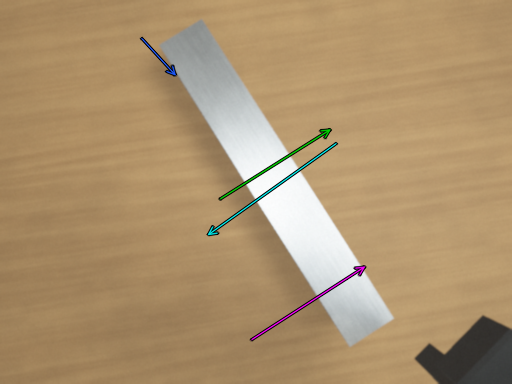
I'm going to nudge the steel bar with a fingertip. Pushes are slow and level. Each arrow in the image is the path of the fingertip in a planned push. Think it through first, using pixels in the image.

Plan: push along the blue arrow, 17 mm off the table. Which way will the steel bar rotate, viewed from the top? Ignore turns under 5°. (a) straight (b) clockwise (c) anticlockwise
Center of mass: (272, 181)
Path: (141, 38) to (175, 74)
The line of the push goes through the center of mass.
That leaves almost no lever to turn it.
Answer: a
